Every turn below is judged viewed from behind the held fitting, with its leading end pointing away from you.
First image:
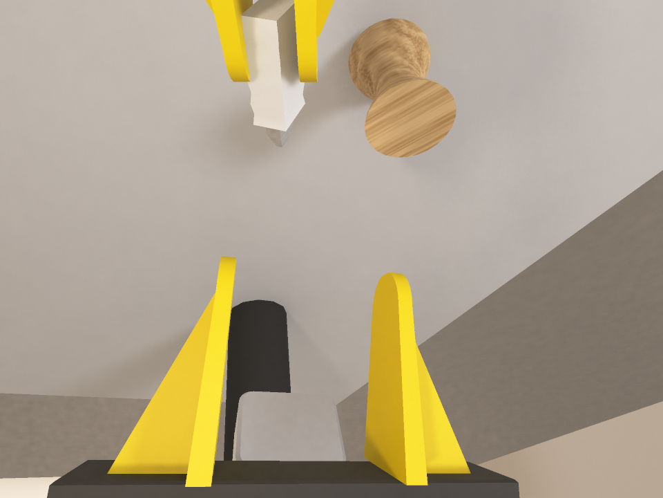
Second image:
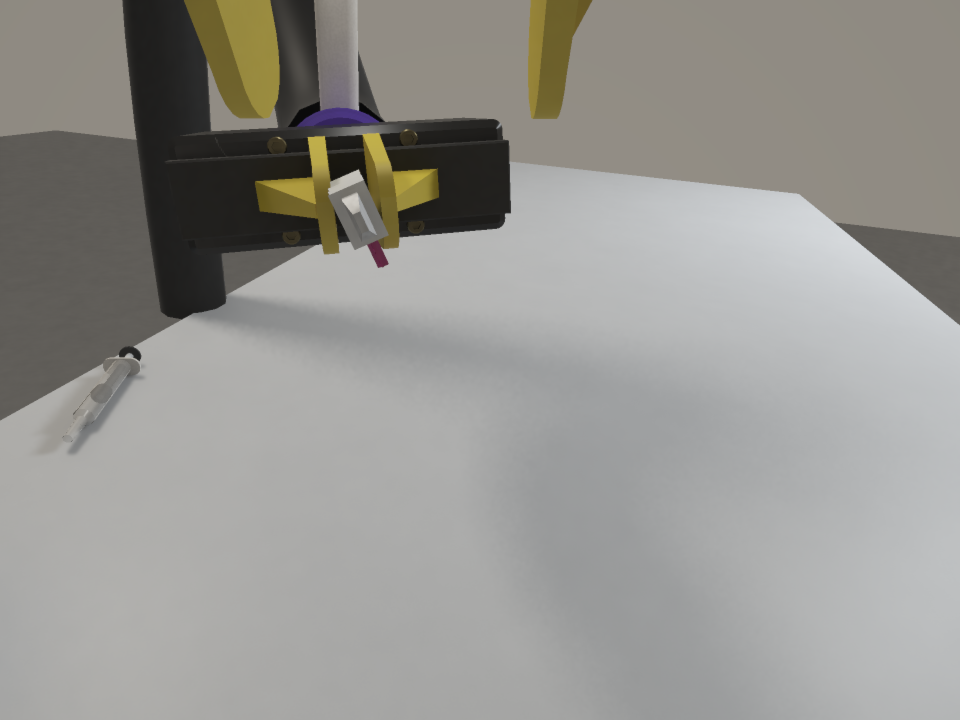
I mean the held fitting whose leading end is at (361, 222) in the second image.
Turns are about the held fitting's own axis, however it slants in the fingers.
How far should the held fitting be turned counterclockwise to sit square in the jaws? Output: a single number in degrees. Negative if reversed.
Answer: 18.9
